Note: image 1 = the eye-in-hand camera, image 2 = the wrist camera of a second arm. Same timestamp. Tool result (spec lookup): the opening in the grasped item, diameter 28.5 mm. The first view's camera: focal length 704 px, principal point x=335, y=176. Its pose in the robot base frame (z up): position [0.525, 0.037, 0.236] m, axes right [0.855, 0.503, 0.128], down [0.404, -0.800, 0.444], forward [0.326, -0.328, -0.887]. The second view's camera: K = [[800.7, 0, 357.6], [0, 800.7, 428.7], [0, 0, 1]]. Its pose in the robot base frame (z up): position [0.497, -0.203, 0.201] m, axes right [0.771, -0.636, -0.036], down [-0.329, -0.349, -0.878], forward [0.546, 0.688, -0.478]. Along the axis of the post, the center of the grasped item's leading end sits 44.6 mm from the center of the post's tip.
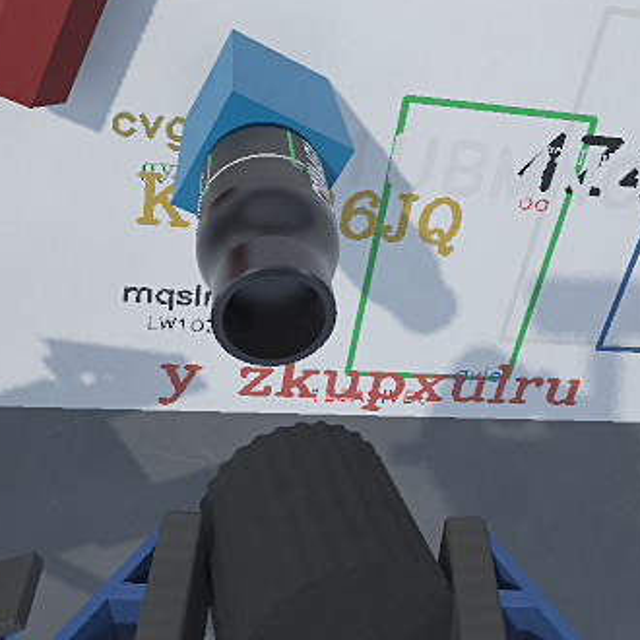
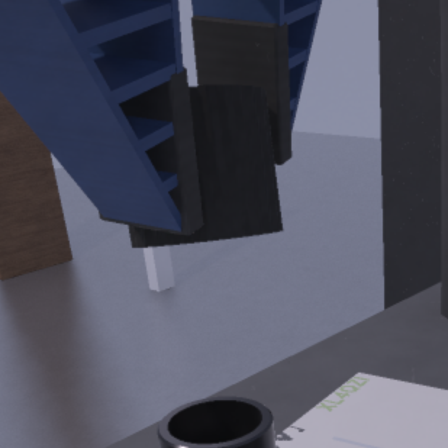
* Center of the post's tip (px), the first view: x=274, y=319
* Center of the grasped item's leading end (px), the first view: x=294, y=504
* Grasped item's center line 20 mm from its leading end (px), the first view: x=329, y=606
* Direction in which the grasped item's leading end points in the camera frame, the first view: [-0.30, -0.30, 0.91]
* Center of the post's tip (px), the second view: x=215, y=420
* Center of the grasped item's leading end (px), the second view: x=208, y=239
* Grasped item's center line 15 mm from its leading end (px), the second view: x=197, y=166
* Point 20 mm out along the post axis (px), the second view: x=204, y=344
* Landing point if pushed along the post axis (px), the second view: x=231, y=421
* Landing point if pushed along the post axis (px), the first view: x=279, y=333

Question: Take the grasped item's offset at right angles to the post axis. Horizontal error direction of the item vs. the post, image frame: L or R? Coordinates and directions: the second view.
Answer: R

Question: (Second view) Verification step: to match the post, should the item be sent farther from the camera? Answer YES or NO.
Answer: YES

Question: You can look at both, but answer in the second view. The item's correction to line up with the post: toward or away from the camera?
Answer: Away

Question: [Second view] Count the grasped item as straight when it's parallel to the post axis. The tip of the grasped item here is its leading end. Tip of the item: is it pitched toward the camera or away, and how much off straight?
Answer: Toward, 13°

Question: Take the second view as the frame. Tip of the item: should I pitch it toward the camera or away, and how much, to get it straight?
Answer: Away, 13°
